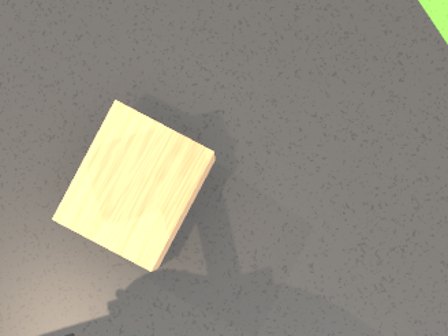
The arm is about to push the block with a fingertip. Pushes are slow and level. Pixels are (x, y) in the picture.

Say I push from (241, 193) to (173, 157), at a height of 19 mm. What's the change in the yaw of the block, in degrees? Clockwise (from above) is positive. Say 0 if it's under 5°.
-28
